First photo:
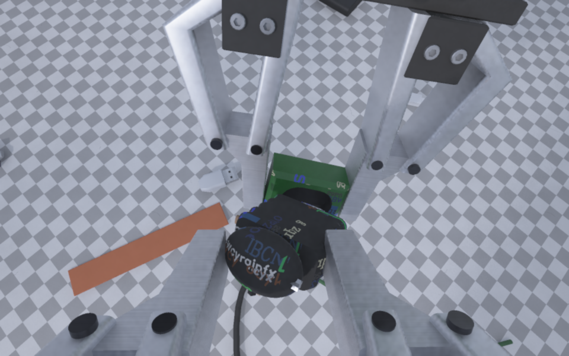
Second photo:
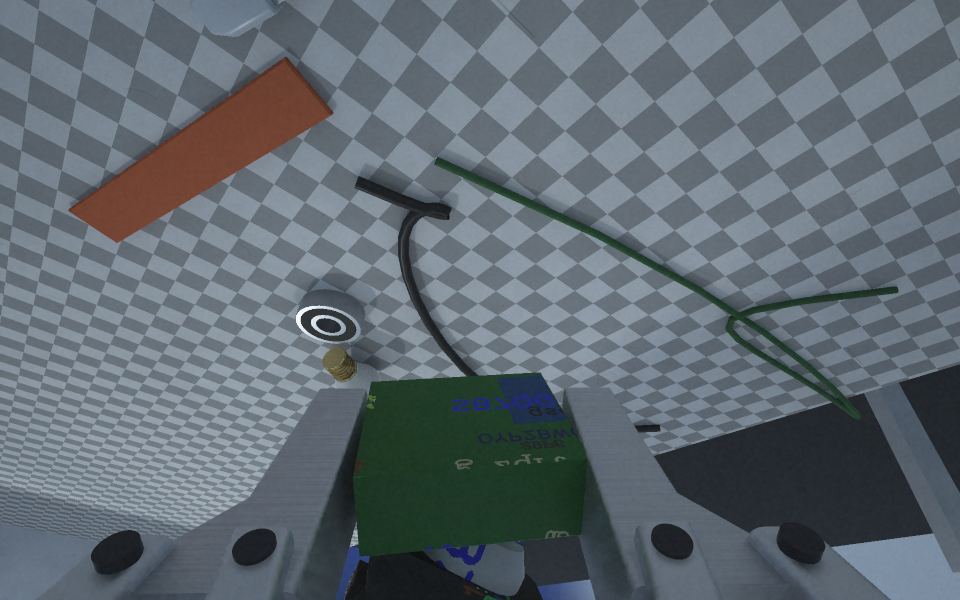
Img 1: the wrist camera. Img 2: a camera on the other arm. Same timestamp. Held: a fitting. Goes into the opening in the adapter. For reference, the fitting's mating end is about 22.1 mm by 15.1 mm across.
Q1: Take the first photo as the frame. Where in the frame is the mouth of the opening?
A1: (305, 203)
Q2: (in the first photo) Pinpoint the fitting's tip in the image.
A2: (311, 218)
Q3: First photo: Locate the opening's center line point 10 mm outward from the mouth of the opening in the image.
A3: (307, 219)
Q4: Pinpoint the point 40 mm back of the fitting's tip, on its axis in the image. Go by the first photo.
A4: (266, 257)
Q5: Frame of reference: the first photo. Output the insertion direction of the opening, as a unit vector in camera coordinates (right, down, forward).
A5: [0.01, -0.61, 0.79]
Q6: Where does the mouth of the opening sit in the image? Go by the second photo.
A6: (470, 500)
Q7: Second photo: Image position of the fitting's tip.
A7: (483, 526)
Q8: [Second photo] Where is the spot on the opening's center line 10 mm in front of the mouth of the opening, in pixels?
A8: (470, 545)
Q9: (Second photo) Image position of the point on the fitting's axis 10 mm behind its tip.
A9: (458, 575)
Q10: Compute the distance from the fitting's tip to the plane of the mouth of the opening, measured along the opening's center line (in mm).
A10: 7.4 mm
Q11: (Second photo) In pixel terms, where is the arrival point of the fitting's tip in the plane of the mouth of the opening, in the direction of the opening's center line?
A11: (483, 493)
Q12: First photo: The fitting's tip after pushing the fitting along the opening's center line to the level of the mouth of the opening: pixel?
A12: (310, 206)
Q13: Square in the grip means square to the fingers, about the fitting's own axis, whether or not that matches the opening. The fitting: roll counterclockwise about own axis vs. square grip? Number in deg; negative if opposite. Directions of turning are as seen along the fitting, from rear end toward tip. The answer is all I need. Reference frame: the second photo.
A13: -14
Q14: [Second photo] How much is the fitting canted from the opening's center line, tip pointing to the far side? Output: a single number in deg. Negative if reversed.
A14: 23
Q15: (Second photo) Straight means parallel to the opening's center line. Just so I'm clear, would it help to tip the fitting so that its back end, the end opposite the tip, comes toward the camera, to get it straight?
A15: No
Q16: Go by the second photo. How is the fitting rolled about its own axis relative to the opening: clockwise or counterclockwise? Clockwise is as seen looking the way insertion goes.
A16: Counterclockwise
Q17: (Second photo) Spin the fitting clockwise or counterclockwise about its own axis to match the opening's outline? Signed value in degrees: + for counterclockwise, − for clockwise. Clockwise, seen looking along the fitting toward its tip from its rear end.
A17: -5
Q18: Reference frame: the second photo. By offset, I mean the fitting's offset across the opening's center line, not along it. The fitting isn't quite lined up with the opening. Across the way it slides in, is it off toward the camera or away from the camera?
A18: away
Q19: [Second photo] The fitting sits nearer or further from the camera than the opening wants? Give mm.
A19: Further, 2.1 mm.
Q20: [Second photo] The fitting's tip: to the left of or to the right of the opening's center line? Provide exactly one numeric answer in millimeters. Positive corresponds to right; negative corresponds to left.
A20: 2.3
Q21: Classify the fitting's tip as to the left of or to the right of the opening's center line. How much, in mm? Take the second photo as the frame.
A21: Right, 2.3 mm
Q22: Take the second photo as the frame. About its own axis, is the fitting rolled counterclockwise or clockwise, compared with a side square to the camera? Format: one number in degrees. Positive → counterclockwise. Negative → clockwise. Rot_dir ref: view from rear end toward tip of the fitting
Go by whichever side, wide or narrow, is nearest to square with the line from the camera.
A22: -17
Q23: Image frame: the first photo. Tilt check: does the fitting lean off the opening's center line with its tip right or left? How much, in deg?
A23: Right, 22°
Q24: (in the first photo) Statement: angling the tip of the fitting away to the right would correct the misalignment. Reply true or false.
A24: false
